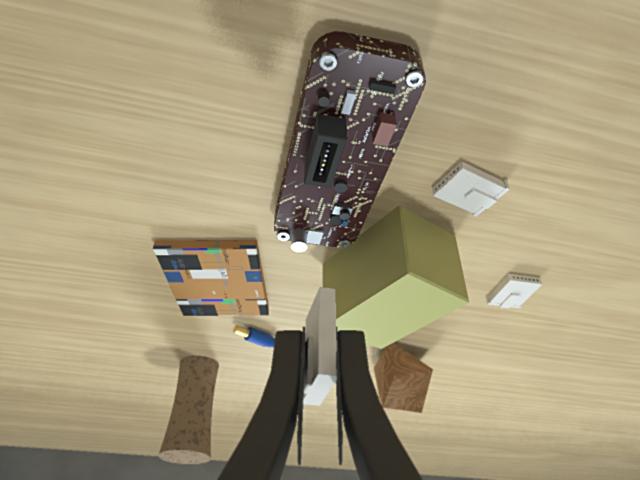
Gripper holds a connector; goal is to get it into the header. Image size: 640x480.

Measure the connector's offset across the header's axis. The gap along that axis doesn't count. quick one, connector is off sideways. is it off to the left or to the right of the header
to the left
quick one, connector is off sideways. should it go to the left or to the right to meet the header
to the right
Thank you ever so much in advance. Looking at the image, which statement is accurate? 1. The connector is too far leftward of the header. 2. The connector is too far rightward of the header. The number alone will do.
1
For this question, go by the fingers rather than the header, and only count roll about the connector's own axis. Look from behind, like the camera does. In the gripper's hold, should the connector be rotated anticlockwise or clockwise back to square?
It should be rotated anticlockwise by 13.1 degrees.
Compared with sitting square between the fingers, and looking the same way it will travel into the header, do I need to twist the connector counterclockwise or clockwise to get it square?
counterclockwise
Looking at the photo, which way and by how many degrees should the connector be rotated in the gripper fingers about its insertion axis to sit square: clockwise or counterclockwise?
counterclockwise, 13.1°
